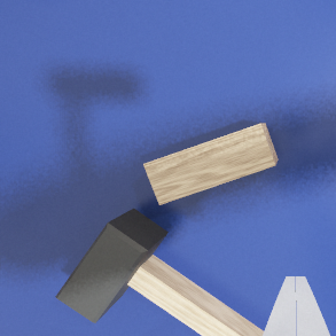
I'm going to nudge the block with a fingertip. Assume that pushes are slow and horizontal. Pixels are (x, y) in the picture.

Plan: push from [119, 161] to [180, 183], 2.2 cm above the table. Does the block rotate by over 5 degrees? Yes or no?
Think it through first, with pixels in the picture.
In the picture, it goes mostly right.
The center of mass is at [215, 161].
The push's line passes below the center of mass.
Pushing right, below the center of mass, turns it counterclockwise.
Answer: Yes
